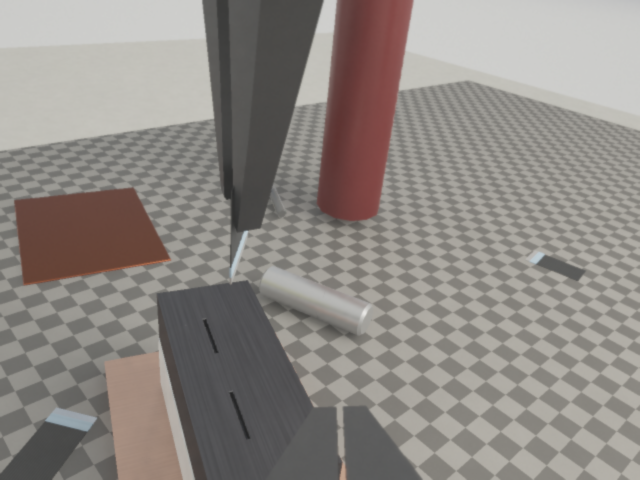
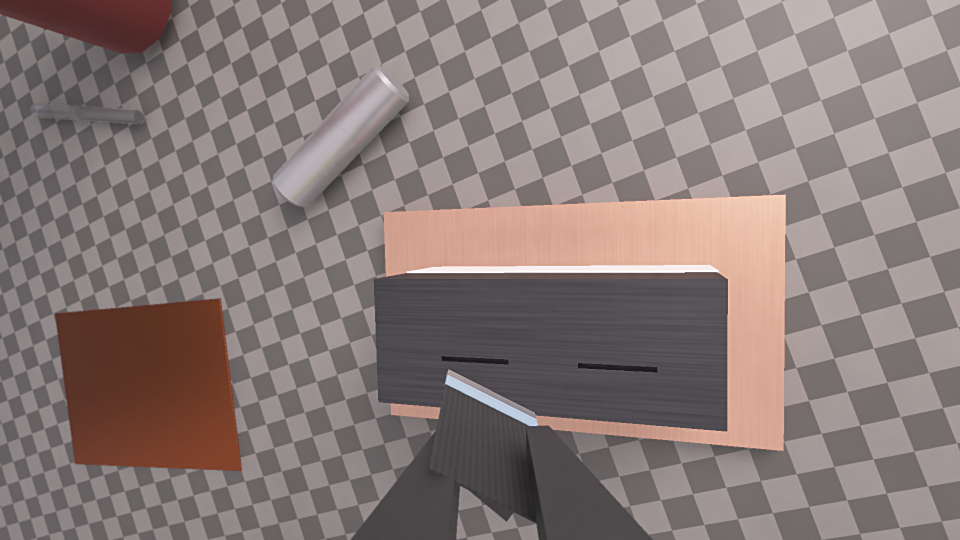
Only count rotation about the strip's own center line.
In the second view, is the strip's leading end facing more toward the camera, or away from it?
away

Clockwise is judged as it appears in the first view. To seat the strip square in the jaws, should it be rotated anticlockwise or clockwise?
anticlockwise
